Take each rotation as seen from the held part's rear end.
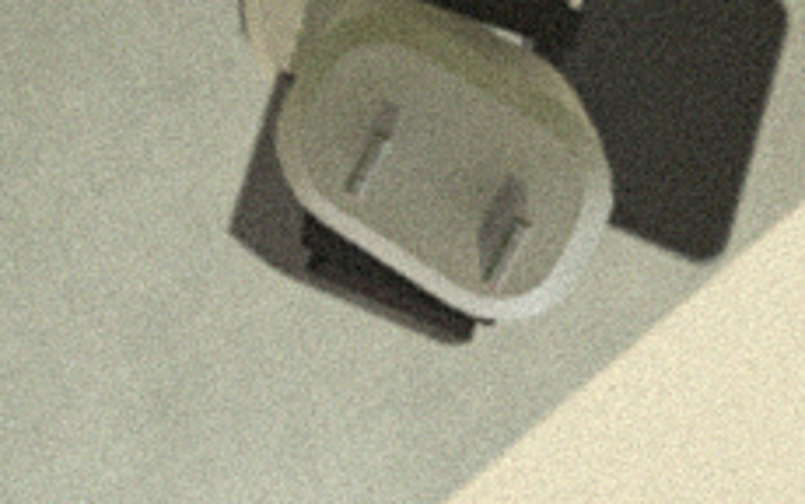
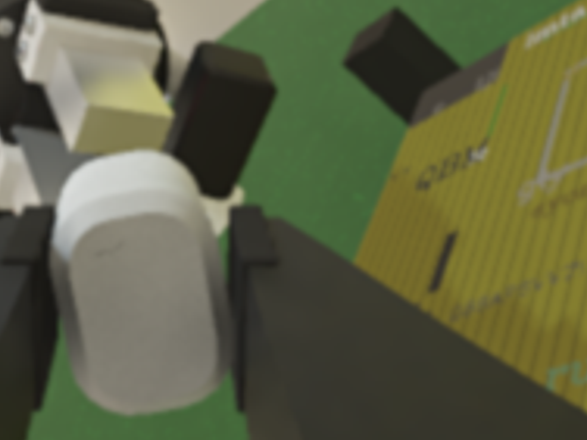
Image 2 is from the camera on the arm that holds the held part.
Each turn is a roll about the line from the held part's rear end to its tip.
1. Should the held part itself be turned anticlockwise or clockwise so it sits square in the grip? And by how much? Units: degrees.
clockwise, 10°
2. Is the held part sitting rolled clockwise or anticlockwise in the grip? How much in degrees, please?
anticlockwise, 10°
